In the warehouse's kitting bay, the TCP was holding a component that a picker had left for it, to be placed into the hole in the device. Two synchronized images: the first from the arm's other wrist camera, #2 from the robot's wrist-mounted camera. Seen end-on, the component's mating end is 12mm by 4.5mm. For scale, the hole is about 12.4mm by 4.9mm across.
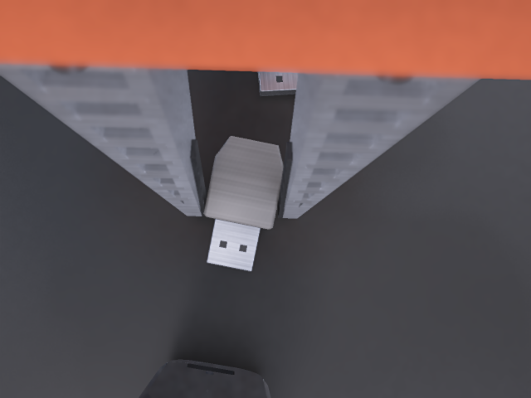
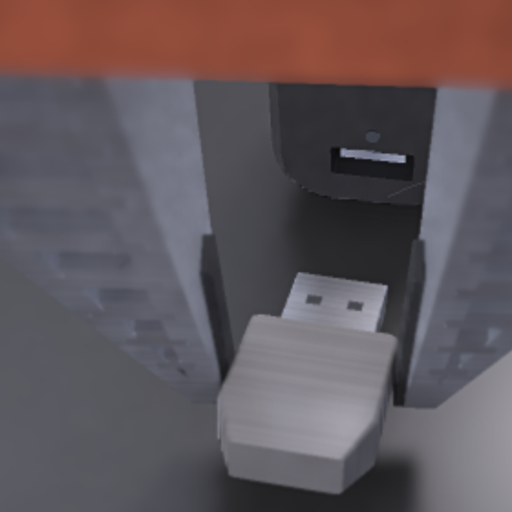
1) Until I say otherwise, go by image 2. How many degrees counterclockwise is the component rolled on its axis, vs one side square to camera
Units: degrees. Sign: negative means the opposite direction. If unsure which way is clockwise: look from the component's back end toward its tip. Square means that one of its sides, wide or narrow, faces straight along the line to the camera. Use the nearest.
12

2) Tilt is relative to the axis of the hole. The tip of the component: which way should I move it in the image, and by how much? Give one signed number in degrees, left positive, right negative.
3°

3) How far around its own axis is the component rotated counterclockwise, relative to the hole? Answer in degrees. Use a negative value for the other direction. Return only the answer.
-1

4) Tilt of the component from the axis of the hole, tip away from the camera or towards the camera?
away

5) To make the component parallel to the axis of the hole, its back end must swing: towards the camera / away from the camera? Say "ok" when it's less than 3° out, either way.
away

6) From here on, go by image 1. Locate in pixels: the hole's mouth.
(210, 369)

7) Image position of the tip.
(229, 266)

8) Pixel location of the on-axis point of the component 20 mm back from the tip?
(244, 192)

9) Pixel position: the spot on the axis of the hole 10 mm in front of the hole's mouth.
(217, 330)

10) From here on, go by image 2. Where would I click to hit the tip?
(341, 291)

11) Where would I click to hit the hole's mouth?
(372, 164)

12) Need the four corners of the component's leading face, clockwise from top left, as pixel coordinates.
(297, 271), (388, 284), (385, 312), (296, 298)

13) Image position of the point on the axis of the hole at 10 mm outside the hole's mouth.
(361, 208)

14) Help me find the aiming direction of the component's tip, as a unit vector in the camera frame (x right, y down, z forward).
[0.17, -0.62, 0.77]

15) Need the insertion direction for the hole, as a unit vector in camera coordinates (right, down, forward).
[0.15, -0.74, 0.65]

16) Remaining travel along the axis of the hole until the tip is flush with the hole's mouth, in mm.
26.8 mm

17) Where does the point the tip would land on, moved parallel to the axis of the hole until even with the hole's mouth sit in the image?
(372, 164)

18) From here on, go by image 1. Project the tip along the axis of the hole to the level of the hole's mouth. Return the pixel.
(210, 369)
